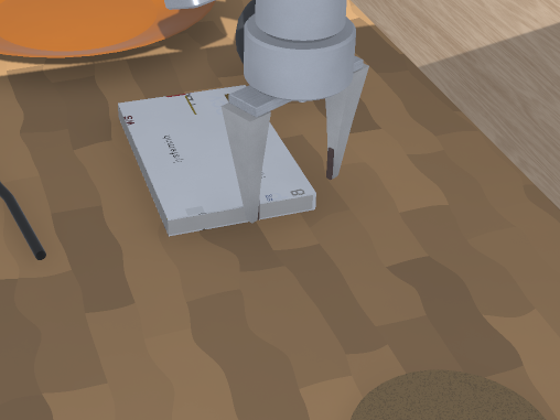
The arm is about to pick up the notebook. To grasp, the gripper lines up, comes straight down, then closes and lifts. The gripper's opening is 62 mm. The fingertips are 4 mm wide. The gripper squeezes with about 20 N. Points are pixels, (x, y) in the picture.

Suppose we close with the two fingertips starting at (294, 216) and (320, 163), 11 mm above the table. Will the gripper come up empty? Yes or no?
Yes
